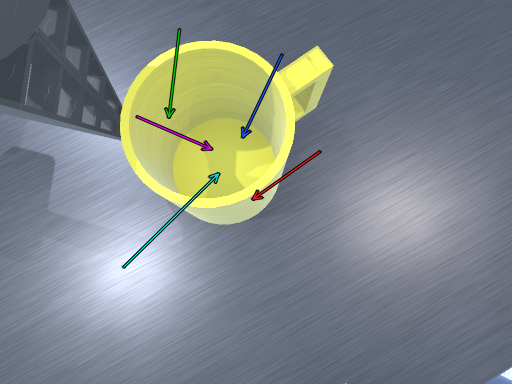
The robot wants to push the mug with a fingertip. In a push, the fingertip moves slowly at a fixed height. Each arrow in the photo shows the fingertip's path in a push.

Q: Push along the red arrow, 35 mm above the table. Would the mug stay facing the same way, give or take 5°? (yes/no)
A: no
